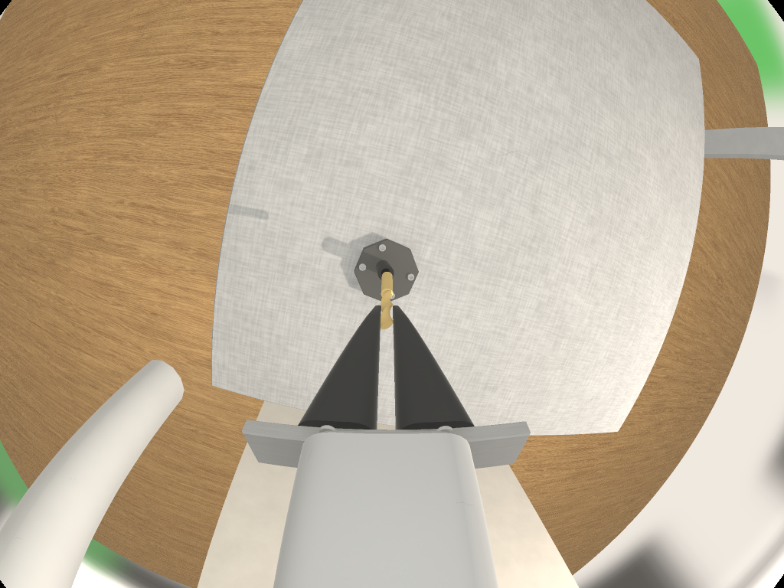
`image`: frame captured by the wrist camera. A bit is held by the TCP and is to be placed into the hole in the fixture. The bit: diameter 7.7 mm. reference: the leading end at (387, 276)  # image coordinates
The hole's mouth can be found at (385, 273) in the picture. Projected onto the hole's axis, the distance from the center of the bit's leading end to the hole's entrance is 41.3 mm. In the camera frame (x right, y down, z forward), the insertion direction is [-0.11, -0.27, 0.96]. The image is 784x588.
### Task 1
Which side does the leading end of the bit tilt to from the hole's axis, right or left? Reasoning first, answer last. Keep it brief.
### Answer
Leading end at (387, 276)
50 mm back along its center line: (386, 310)
If it were straight, that would be at (396, 293)
The difference has a component of 8.9 px left
At about 1.74 px/mm, that's 8.9 / 1.74 = 5.1 mm
Its rear end leans asin(5.1 / 50) = 6° that way, so its leading end points right
Answer: Right
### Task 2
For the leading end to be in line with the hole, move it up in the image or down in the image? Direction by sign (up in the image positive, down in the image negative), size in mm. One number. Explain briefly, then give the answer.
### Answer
Leading end at (387, 276), hole at (385, 273)
Gap along the axis ≈ 41.3 mm
Pushed straight in, it lands at (382, 266)
Its miss has a component of 7.0 px up in the image
Scale that way ≈ 1.14 px/mm
Offset = 7.0 / 1.14 = 6.1 mm
Answer: -6.1
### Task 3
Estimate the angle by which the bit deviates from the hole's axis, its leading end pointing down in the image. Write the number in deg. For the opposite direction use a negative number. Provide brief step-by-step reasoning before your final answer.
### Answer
Leading end at (387, 276)
50 mm back along its center line: (386, 310)
If it were straight, that would be at (396, 293)
The difference has a component of 16.6 px down in the image
At about 1.68 px/mm, that's 16.6 / 1.68 = 9.9 mm
Its rear end leans asin(9.9 / 50) = 11° that way, so its leading end points up in the image
Answer: -11
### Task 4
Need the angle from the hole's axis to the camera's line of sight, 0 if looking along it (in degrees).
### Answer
12°
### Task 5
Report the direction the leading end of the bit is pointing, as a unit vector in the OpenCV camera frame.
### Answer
[-0.01, -0.46, 0.89]
